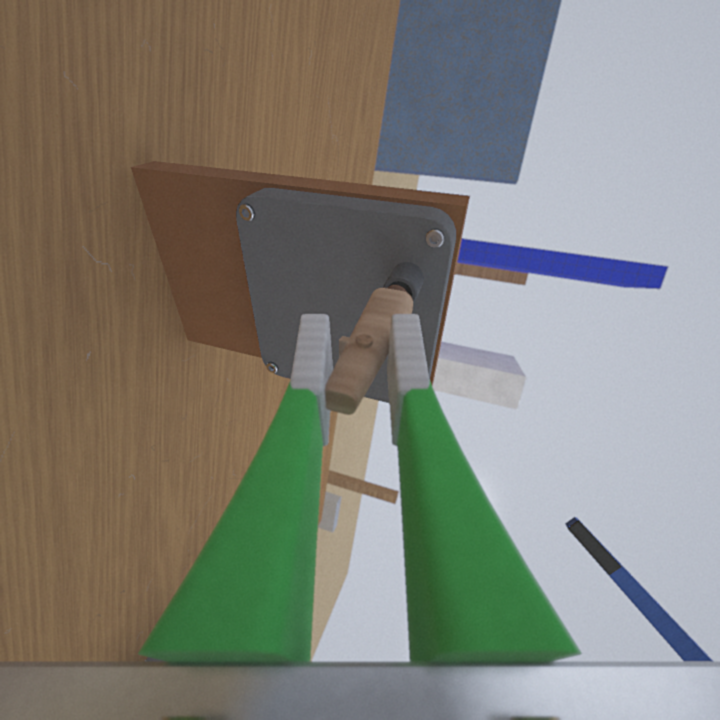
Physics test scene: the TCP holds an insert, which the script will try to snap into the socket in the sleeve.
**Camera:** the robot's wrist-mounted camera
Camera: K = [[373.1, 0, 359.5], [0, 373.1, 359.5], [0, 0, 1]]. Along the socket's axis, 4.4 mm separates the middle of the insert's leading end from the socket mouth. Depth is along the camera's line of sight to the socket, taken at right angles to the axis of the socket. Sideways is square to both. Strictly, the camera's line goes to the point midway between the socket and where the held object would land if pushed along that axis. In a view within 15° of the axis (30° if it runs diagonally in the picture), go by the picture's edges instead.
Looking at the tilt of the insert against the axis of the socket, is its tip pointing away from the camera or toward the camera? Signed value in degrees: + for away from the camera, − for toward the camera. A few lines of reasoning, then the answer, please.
If it were straight, the insert would be seen about 31° from end-on
It's seen about 29° from end-on
Its tail end leans 31 - 29 = 2° toward the camera, so its tip points away from the camera
Answer: 2
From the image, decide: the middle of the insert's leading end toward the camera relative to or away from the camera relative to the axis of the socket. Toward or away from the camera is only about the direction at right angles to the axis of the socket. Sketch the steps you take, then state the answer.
Tip at (396, 295), socket at (399, 293)
Gap along the axis ≈ 4.4 mm
Pushed straight in, it lands at (399, 288)
Its miss has a component of 4.1 px toward the camera
Scale that way ≈ 2.94 px/mm
Offset = 4.1 / 2.94 = 1.4 mm
Answer: toward
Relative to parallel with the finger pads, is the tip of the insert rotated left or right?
right
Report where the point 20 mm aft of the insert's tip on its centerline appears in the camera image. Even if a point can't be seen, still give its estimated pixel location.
(377, 330)
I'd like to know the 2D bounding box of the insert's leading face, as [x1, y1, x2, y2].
[384, 284, 407, 306]
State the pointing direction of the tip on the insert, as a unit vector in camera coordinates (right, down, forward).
[0.31, -0.57, 0.76]
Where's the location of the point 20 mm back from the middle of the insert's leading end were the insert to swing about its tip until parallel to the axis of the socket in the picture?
(376, 332)
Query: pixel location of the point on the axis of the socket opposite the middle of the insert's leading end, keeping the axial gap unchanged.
(395, 300)
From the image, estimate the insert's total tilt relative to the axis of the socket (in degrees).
2
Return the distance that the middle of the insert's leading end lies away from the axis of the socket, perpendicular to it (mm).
1.5
